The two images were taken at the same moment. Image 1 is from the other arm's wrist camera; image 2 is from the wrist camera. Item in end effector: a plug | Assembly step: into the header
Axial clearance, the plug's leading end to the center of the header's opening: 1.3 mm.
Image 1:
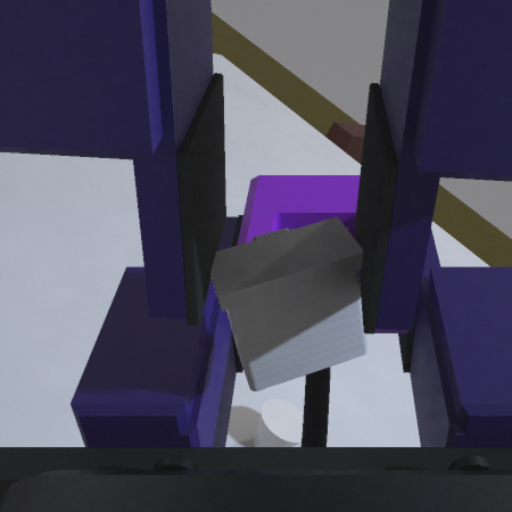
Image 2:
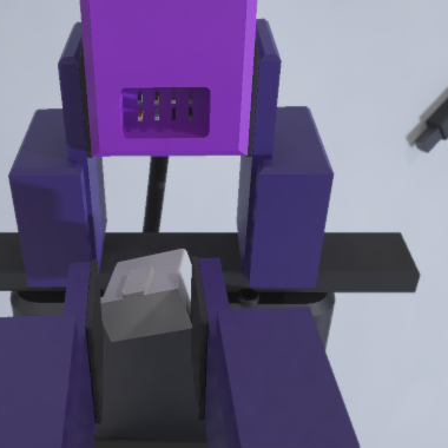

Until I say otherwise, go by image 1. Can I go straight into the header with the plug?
Not yet. Swing the plug's rear end 8 degrees right, pivoting on its leading end. Turn it 18 degrees clockwise, as seen from its rear end. Move the plug 2.6 mm right and 32.6 mm away from the camera. Then push it straight in.

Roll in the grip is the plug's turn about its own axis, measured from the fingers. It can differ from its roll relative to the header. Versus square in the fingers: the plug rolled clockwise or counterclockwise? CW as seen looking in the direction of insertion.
counterclockwise
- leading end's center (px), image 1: [302, 352]
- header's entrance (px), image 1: [319, 226]
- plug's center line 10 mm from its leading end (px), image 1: [289, 288]
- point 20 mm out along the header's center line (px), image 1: [319, 113]
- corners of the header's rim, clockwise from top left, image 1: [274, 212], [364, 212], [367, 240], [271, 240]
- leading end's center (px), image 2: [156, 272]
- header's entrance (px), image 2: [165, 113]
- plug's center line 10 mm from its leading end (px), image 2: [147, 301]
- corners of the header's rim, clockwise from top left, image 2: [118, 87], [210, 86], [209, 137], [121, 138]
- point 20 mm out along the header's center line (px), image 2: [162, 162]
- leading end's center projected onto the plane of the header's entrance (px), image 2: [157, 268]
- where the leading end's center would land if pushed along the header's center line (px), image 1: [302, 360]
